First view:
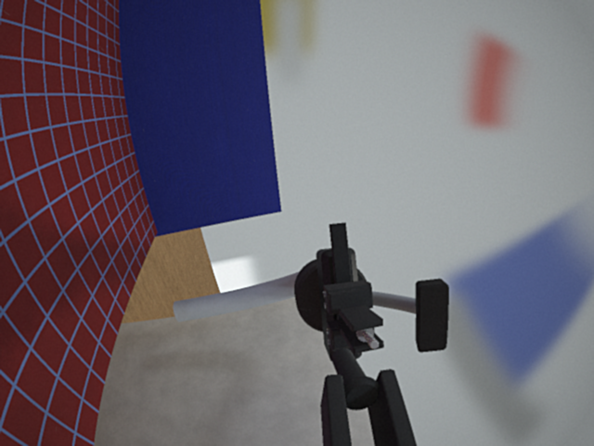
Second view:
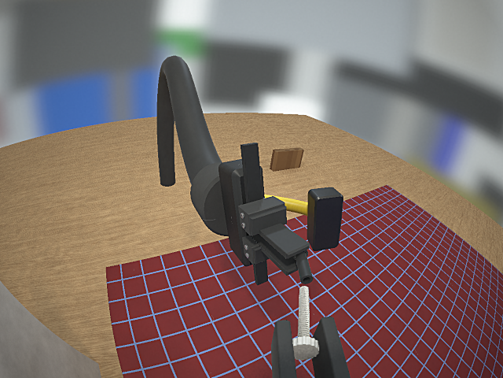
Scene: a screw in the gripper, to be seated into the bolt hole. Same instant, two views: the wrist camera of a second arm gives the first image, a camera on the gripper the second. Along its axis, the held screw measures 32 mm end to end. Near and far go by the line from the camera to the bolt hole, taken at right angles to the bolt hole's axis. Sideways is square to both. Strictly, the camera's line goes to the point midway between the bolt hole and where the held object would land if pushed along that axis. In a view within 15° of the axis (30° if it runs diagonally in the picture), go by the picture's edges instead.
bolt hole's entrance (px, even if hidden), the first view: (342, 357)
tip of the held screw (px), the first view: (374, 345)
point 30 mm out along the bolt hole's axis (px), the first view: (327, 329)
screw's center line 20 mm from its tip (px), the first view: (368, 336)
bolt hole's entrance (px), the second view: (306, 279)
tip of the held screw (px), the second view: (304, 289)
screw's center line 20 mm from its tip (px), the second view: (303, 325)
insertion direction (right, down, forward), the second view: [0.01, -0.38, 0.92]
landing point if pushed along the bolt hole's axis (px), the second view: (295, 254)
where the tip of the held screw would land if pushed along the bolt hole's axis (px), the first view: (395, 368)
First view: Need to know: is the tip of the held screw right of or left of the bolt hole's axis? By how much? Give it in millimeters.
13 mm right
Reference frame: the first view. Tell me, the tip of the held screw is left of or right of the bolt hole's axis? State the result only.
right
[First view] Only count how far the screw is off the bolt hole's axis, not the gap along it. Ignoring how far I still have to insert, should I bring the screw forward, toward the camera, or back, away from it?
I should bring it forward.
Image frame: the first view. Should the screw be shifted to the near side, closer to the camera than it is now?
Yes
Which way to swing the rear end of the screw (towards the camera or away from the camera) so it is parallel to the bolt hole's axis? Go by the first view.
towards
